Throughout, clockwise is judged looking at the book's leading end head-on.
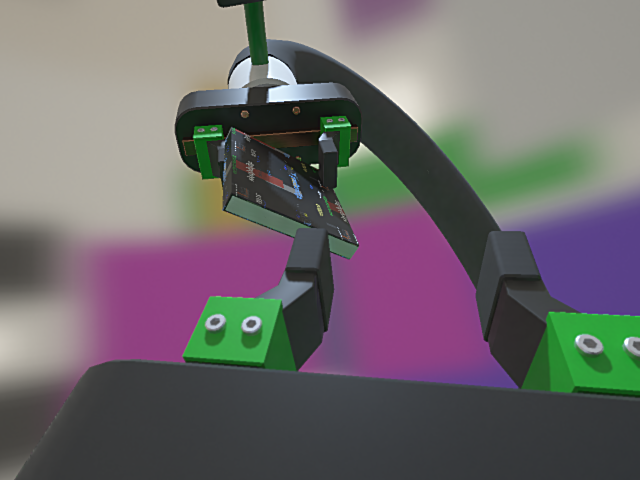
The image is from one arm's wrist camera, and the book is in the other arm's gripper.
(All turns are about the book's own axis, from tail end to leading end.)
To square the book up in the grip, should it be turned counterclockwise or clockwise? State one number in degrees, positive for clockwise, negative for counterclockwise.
-32
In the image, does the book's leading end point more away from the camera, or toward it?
Toward
